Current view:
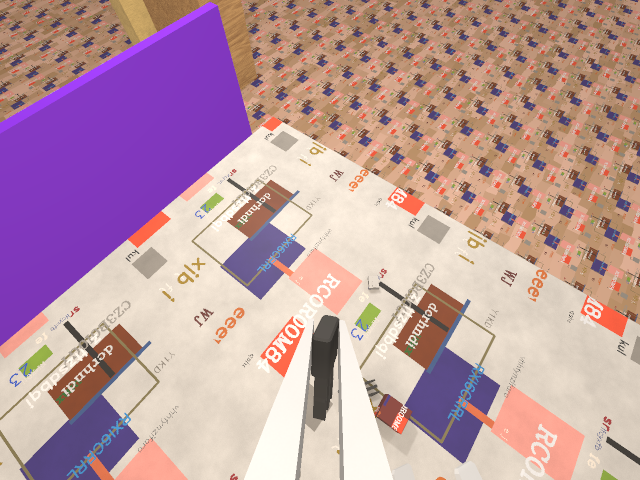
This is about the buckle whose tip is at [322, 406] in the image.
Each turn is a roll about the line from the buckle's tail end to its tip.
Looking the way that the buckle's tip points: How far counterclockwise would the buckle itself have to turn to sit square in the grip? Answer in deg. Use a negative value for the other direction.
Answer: 13

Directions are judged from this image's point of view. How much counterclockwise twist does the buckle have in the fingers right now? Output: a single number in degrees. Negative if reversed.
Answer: -13

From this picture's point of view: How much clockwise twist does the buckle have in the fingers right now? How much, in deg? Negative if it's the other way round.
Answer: 13

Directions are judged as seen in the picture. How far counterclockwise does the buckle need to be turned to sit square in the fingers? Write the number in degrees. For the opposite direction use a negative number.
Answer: 13
